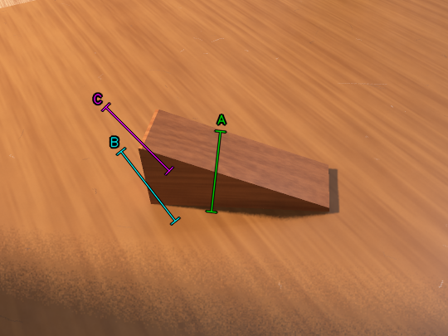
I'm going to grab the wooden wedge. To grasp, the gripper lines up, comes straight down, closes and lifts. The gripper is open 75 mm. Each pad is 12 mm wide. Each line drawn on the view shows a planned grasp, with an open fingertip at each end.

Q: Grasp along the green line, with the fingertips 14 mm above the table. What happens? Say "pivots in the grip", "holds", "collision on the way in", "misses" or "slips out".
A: holds
